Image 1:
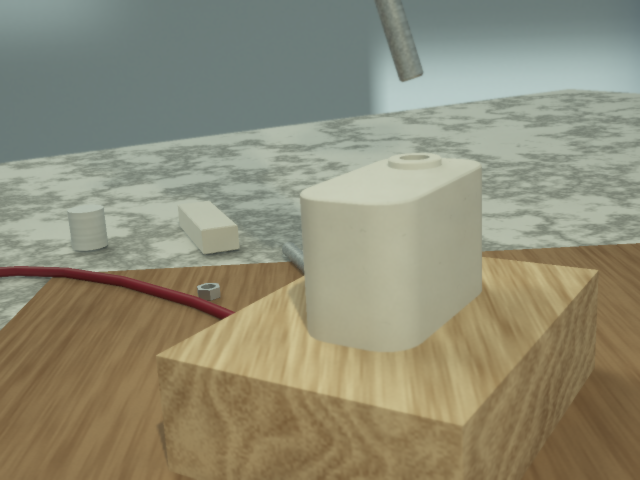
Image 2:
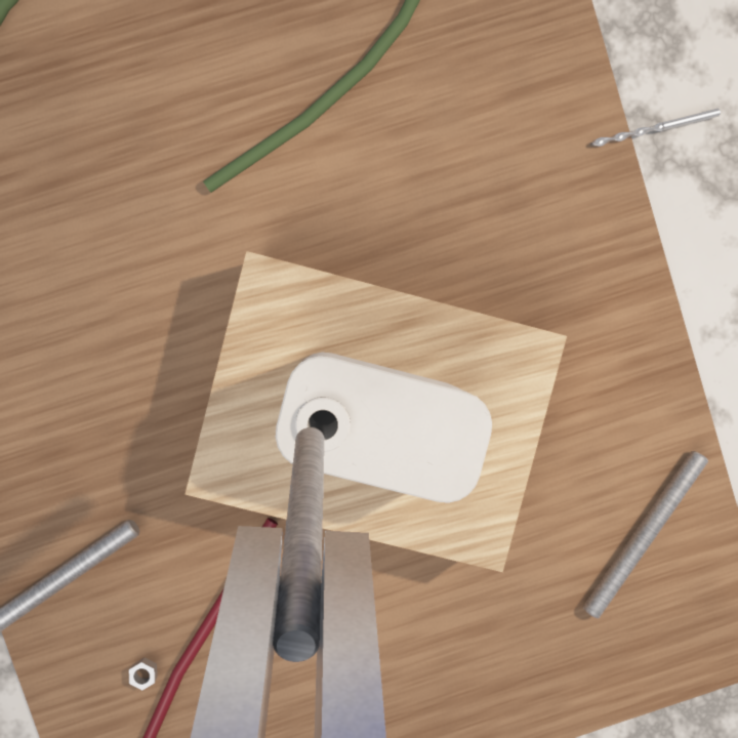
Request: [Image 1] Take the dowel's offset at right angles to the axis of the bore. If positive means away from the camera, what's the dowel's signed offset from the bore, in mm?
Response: +3.0 mm
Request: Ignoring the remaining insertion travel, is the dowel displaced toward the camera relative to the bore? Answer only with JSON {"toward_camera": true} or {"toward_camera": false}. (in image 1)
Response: {"toward_camera": false}
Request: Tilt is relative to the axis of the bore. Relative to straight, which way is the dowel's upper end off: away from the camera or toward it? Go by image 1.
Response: Its upper end is off away from the camera.
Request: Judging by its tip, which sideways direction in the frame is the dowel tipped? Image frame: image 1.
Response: Right
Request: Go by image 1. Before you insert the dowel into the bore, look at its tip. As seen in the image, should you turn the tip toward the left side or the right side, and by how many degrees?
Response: The left side, 16 degrees
